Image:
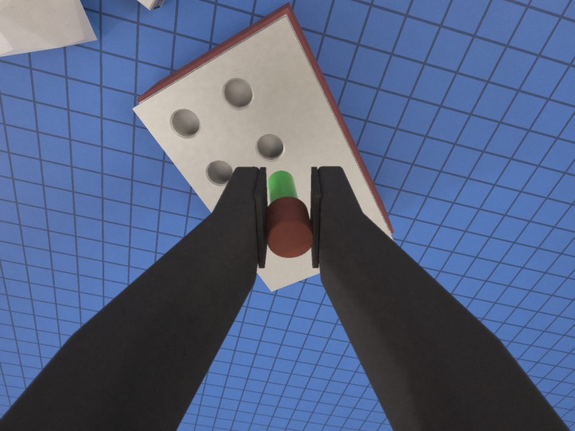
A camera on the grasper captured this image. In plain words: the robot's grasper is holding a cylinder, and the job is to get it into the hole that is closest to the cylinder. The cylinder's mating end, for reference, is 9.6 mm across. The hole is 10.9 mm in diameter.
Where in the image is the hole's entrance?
(270, 148)

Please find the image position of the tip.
(281, 182)

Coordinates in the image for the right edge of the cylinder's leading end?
(294, 183)

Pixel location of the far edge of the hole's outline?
(269, 160)

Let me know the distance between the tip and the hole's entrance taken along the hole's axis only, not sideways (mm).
25 mm

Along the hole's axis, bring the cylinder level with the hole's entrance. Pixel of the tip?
(282, 154)

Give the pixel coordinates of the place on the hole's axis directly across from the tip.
(266, 176)

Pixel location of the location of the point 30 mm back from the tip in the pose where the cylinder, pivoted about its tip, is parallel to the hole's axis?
(277, 230)

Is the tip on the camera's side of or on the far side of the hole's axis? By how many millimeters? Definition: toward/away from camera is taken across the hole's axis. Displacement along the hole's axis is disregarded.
far side, 2 mm

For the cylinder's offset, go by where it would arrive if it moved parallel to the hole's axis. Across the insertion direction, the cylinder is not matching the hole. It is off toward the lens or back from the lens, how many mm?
Back from the lens, 2 mm.

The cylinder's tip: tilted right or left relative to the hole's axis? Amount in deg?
left, 6°

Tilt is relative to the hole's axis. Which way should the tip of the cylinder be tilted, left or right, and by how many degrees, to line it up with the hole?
Right, 6 degrees
